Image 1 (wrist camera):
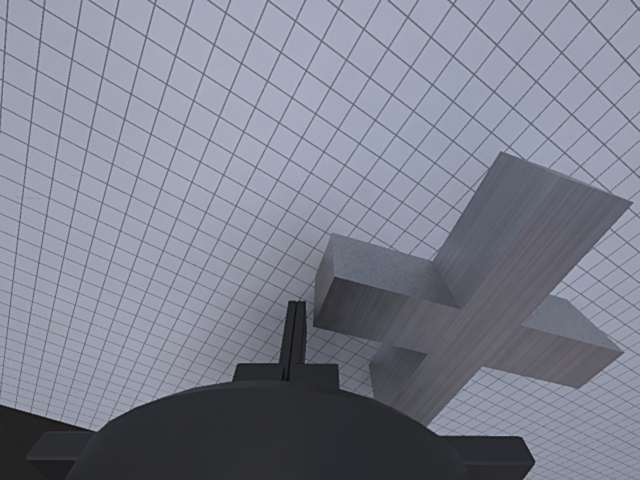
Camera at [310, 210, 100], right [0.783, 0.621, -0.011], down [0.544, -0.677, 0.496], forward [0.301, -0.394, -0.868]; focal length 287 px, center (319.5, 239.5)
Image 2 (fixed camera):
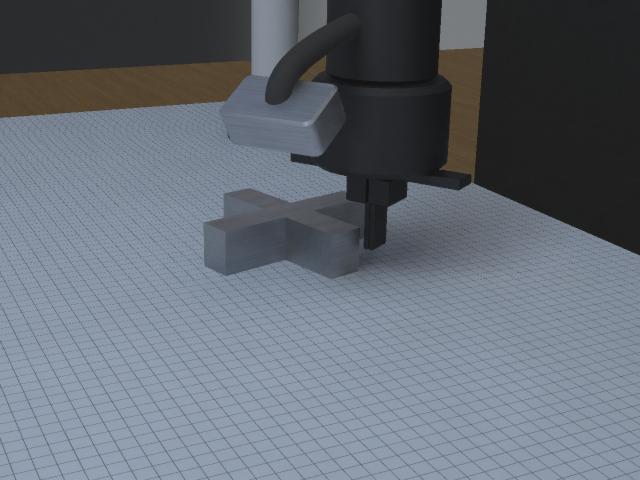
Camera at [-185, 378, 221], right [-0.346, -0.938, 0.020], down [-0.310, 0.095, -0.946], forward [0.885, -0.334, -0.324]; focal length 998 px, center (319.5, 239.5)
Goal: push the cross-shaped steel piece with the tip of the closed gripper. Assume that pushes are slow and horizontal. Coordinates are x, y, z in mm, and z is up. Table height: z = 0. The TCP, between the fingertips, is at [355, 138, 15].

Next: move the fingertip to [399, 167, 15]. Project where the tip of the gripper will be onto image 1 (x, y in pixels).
[427, 325]

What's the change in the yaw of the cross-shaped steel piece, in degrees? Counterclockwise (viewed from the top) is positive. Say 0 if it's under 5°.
0
